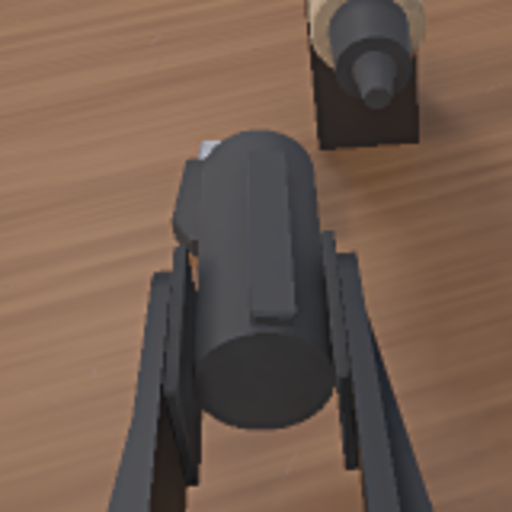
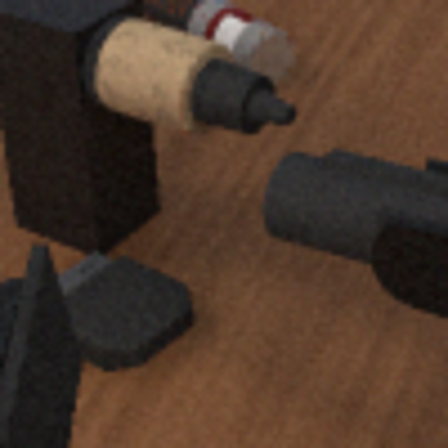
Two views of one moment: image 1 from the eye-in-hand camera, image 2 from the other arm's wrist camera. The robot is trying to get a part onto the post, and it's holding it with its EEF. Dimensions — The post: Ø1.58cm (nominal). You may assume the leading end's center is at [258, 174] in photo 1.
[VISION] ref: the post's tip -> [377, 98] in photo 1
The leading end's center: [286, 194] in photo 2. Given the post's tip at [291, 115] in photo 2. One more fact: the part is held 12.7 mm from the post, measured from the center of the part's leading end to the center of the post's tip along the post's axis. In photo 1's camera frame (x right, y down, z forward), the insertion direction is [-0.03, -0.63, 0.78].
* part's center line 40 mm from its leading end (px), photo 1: [263, 349]
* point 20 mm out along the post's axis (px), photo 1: [387, 170]
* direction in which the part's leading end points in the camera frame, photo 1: [-0.07, -0.58, 0.81]
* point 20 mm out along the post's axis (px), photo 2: [367, 139]
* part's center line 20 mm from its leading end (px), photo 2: [369, 216]
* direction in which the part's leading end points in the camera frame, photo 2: [-0.88, -0.20, 0.42]
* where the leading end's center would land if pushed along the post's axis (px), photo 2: [236, 177]
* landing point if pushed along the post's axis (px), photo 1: [259, 129]

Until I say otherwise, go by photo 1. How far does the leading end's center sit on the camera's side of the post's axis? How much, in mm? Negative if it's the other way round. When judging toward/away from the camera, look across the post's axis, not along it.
-5.4

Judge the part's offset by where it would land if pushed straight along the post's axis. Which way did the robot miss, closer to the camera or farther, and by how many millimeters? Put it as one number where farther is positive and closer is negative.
+5.4 mm

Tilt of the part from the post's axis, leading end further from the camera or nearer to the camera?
further
